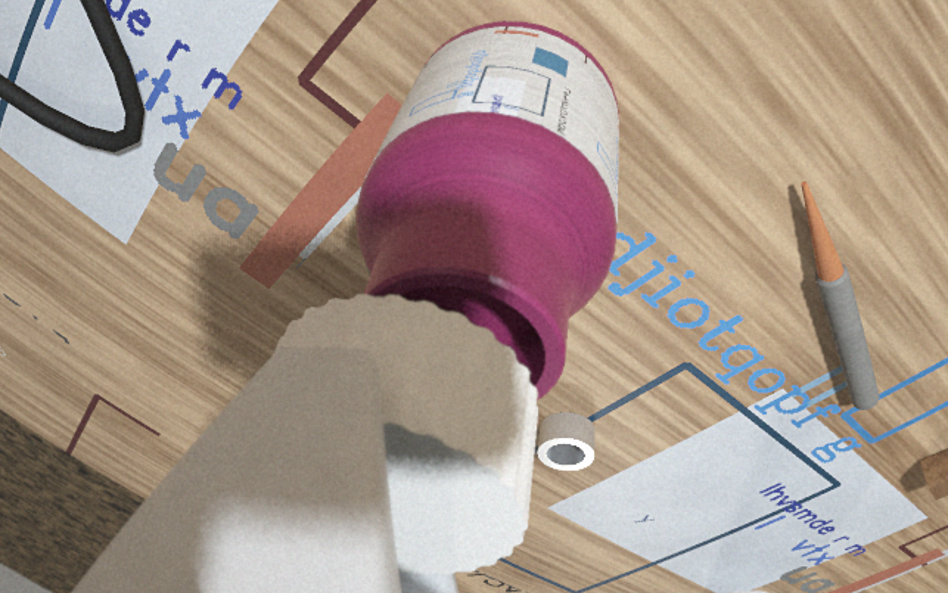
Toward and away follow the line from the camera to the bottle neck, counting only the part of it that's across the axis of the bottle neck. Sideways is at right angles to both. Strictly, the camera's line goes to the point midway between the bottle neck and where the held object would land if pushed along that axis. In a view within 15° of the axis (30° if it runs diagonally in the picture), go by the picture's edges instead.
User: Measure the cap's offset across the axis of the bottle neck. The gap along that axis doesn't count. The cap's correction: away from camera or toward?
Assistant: Away from the camera.
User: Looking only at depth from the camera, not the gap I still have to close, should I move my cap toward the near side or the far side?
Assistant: Toward the far side.
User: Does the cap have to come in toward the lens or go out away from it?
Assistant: out
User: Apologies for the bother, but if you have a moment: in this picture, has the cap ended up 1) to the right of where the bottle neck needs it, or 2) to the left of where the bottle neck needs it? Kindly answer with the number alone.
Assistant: 2
